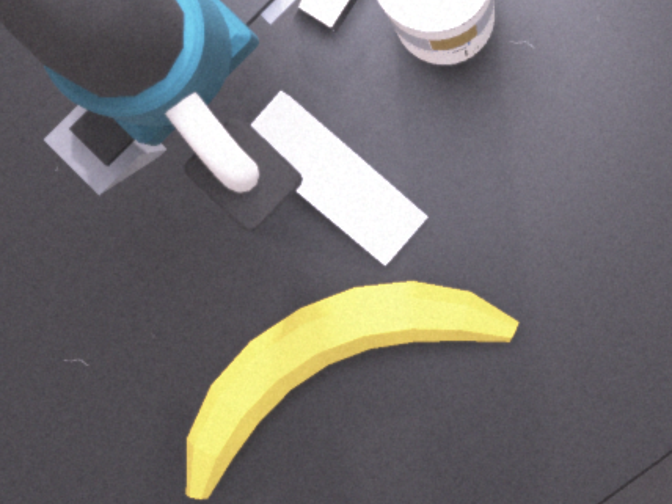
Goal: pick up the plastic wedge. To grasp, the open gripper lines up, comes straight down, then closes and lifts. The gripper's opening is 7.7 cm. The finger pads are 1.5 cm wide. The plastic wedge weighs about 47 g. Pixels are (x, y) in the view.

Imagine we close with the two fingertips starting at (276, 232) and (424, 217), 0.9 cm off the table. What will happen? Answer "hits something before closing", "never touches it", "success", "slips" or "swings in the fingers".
slips
